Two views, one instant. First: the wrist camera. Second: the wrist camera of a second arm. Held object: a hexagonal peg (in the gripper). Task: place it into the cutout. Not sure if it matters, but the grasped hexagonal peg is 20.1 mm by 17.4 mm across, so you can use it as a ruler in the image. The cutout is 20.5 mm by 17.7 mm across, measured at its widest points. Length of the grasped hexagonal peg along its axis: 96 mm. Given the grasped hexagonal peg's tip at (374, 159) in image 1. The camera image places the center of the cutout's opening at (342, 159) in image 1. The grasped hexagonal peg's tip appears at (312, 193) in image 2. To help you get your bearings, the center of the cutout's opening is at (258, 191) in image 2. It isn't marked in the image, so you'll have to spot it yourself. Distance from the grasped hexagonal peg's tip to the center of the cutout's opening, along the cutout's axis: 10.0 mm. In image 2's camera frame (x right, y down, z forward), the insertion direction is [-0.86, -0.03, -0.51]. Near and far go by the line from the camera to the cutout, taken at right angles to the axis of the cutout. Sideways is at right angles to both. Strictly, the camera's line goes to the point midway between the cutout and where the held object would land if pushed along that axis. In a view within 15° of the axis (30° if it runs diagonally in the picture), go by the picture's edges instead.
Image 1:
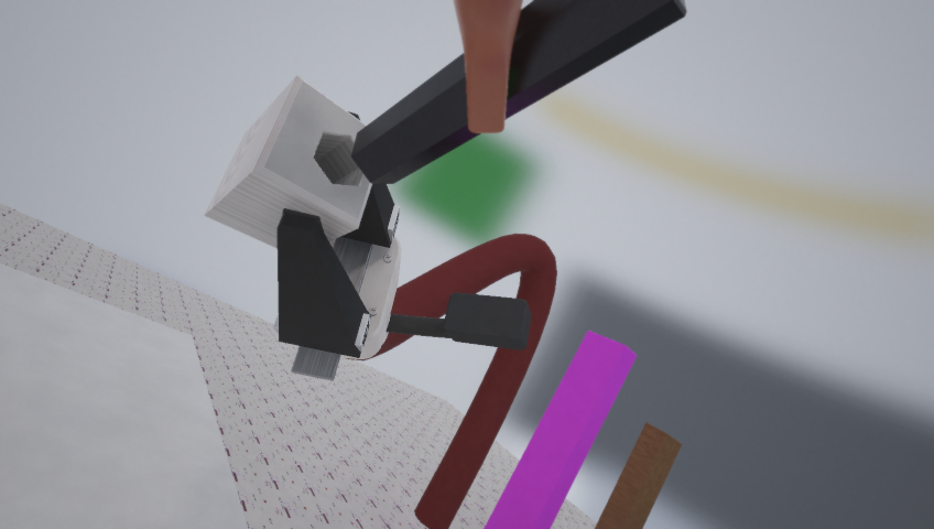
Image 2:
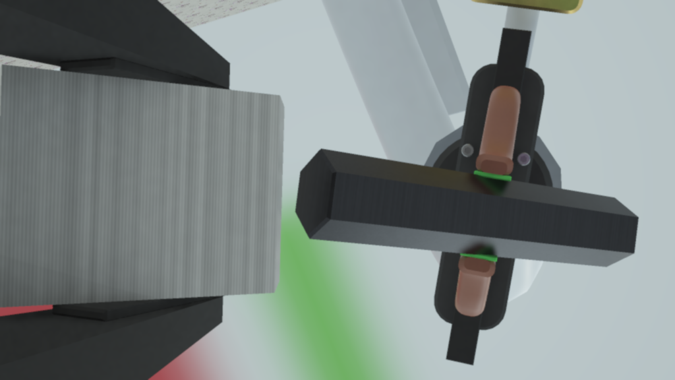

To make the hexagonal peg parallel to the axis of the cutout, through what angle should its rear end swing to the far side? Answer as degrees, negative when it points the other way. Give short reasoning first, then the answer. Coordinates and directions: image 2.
Tip at (312, 193)
50 mm back along its center line: (488, 216)
If it were straight, that would be at (484, 198)
The difference has a component of 5.5 px to the near side
At about 2.72 px/mm, that's 5.5 / 2.72 = 2.0 mm
Its rear end leans asin(2.0 / 50) = 2° that way, so its tip points to the far side
Answer: 2
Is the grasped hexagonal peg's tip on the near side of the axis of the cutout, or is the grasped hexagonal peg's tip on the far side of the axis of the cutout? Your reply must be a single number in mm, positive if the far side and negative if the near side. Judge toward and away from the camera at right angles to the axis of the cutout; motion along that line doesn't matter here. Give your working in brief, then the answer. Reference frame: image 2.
Image 2: tip at (312, 193), cutout at (258, 191)
Image 1: tip at (374, 159), cutout at (342, 159)
Let g be the gap along the axis, d the offset away from image 2's camera, and s the offset downward in image 2
s ≈ 0.1 mm
In image 2 it looks 11.9 mm out along the axis: 0.92 g - 0.4 d = 11.9
In image 1 it looks 5.9 mm across the axis (down is positive): -0.89 d - 0.46 s = 5.9
Solving: g = 10.0 mm, d = -6.7 mm
Answer: -6.7
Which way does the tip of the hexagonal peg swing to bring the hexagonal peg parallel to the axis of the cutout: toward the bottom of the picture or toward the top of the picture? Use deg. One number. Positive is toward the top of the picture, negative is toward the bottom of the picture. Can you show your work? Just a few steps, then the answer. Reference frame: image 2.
Tip at (312, 193)
50 mm back along its center line: (488, 216)
If it were straight, that would be at (484, 198)
The difference has a component of 17.5 px toward the bottom of the picture
At about 3.91 px/mm, that's 17.5 / 3.91 = 4.5 mm
Its rear end leans asin(4.5 / 50) = 5° that way, so its tip points toward the top of the picture
Answer: -5
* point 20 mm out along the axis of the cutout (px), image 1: (374, 136)
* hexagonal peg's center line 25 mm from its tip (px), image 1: (425, 126)
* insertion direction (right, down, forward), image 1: [-0.70, 0.19, 0.69]
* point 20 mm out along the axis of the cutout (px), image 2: (336, 193)
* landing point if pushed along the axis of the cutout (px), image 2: (271, 192)
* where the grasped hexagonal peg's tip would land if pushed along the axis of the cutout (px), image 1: (358, 169)
